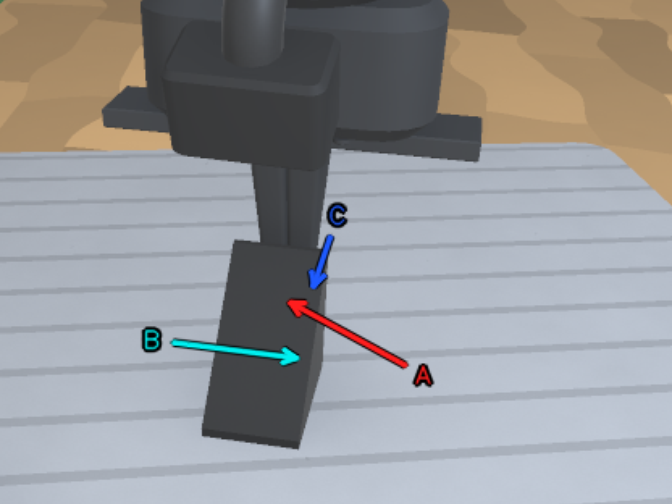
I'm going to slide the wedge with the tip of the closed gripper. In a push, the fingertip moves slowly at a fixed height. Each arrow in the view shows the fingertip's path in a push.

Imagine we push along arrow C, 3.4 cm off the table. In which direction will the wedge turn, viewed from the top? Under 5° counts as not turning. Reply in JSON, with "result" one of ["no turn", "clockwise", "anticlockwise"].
{"result": "clockwise"}
